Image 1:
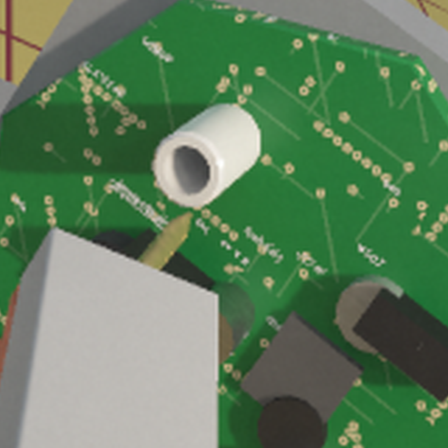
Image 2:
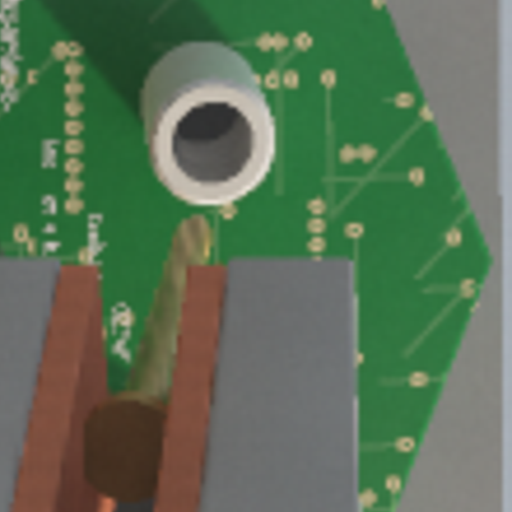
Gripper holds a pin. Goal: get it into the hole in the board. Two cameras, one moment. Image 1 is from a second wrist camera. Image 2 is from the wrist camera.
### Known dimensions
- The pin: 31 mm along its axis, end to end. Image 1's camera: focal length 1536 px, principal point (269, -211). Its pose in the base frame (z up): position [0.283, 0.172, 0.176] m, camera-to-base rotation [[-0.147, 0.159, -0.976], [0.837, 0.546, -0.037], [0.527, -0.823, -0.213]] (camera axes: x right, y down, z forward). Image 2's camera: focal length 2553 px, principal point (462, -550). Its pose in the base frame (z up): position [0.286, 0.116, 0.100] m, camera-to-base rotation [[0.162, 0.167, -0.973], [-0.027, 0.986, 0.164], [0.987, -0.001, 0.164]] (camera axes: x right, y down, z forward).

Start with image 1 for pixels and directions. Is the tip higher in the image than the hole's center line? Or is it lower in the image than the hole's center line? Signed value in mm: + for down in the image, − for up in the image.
2.6
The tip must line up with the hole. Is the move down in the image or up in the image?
Up
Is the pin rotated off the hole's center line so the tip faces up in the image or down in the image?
Up
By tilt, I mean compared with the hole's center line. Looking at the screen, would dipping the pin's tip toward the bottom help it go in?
Yes
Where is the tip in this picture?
(190, 213)
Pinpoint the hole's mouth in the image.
(186, 170)
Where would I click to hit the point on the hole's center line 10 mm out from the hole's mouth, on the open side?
(146, 202)
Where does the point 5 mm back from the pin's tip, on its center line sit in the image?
(169, 239)
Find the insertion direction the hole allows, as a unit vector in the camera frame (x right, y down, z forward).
[0.31, -0.05, 0.95]
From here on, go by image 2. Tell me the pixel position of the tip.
(199, 217)
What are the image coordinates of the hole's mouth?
(212, 142)
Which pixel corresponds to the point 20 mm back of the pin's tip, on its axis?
(157, 357)
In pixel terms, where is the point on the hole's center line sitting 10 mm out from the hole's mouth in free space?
(225, 185)
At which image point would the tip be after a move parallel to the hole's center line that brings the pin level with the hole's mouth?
(195, 197)
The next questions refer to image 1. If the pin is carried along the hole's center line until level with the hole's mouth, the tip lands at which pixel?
(206, 199)
